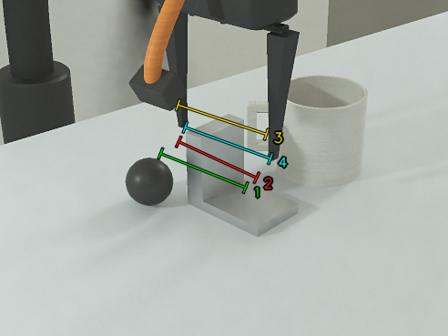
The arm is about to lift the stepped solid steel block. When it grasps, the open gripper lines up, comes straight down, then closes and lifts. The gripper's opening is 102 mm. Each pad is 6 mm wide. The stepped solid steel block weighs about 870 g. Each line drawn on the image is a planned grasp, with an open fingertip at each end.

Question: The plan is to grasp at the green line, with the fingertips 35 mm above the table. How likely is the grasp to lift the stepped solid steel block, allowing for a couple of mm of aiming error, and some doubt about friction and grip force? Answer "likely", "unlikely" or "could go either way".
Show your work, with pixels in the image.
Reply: Open fingertips: (160, 153) and (245, 187)
Way in: clear.
The fingers overlap it by 36 mm from their tips.
Width at the pads: 19 mm
Once gripped, the pads press on it head-on.
Weight: about 870 g
Center of mass: (226, 176), 23 mm horizontally from the middle of where it's gripped
The pads can hold that.
Answer: likely
